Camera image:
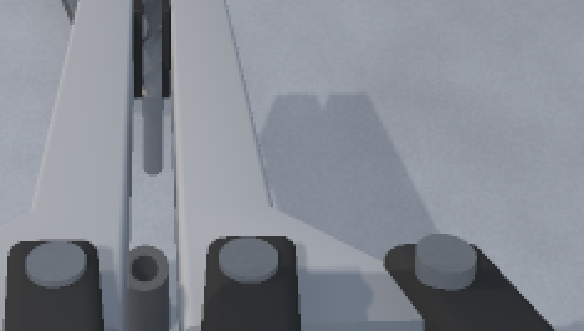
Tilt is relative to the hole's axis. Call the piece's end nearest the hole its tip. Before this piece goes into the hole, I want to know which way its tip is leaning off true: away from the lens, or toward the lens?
Away from the lens
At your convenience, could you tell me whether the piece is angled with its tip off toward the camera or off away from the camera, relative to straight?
Away
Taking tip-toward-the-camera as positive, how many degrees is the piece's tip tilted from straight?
-4 degrees
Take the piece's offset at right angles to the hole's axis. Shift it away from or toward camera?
Toward
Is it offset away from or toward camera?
Away
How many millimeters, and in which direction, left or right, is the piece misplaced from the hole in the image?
2 mm, right
